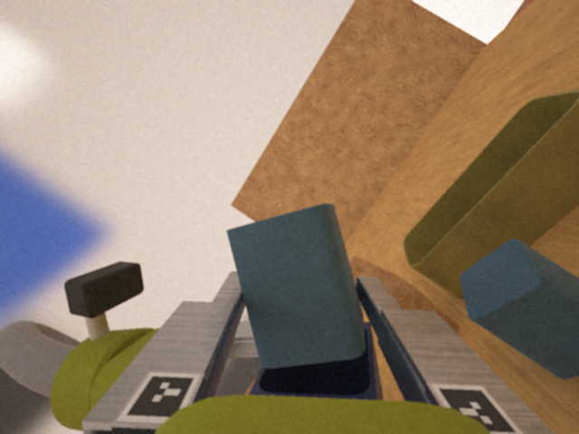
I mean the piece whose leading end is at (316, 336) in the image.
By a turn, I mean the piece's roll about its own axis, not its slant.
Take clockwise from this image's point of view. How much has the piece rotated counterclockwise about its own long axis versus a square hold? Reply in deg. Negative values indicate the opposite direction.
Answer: -14
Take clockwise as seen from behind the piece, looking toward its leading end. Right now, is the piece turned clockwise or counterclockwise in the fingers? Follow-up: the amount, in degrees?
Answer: 14 degrees clockwise
